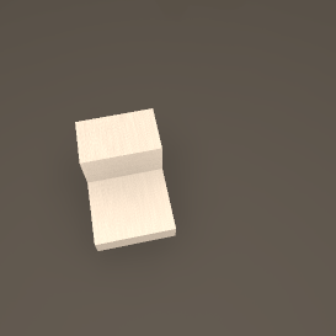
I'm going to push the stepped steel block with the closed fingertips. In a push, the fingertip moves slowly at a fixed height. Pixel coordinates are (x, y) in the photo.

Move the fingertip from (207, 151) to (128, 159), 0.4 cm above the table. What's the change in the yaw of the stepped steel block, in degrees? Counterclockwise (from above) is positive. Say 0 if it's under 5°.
33
